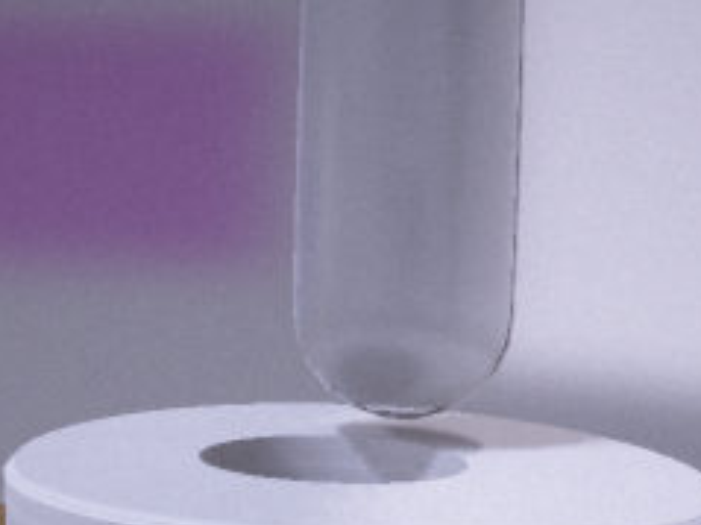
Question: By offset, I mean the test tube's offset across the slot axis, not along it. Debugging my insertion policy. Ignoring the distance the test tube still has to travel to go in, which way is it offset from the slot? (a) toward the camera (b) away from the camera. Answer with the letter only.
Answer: b
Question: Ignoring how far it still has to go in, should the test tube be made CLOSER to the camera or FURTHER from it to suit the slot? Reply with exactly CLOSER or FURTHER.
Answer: CLOSER
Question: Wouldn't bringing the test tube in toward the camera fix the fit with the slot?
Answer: Yes
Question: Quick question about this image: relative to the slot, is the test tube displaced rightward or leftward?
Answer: It's displaced rightward.
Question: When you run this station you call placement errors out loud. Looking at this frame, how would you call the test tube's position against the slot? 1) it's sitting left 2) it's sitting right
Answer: 2
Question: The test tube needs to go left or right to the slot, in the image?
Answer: Left
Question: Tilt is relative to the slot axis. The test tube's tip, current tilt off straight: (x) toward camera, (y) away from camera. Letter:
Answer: x
